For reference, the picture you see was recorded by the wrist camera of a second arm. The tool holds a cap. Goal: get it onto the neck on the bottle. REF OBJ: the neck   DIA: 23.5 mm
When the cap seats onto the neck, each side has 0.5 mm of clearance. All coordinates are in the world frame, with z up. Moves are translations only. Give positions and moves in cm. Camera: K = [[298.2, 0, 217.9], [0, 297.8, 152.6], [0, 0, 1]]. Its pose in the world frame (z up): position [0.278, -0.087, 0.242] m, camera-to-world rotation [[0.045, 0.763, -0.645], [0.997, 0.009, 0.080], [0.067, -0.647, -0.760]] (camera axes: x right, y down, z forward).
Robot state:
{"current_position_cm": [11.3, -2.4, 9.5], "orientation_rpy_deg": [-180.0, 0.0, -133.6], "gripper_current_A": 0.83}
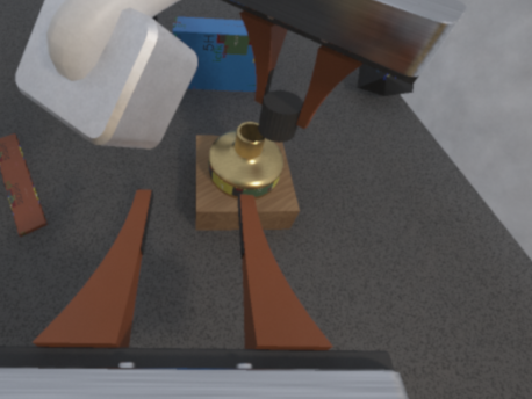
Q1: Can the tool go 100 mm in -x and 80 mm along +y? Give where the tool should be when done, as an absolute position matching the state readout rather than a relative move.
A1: [1.3, 5.6, 9.5]
